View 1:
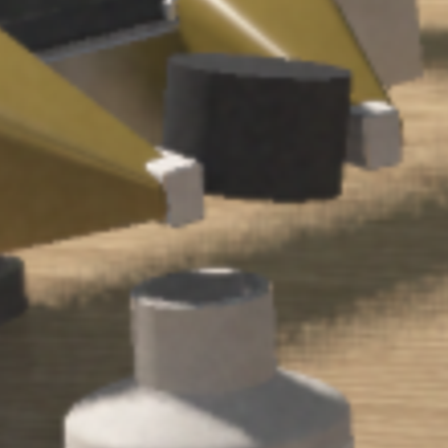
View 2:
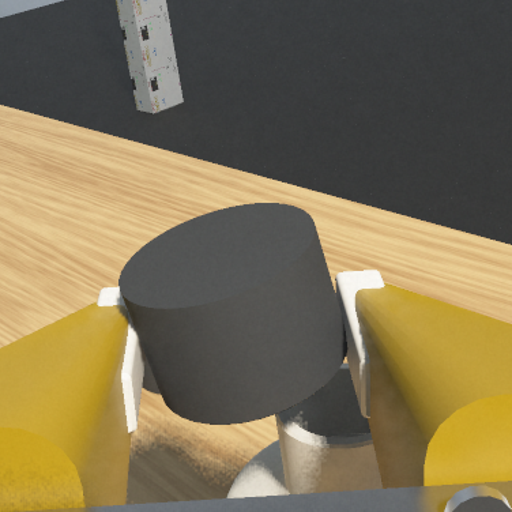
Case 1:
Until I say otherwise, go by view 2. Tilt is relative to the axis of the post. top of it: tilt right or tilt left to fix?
right
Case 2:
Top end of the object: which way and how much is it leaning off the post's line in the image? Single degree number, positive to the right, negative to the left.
-9°
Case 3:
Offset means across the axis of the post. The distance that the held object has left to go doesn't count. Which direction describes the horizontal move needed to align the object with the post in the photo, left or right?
Right
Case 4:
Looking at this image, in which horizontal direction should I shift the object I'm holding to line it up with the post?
To the right.
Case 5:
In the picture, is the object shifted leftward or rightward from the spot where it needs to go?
It's shifted leftward.
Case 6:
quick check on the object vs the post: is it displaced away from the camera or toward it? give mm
toward the camera, 4.9 mm
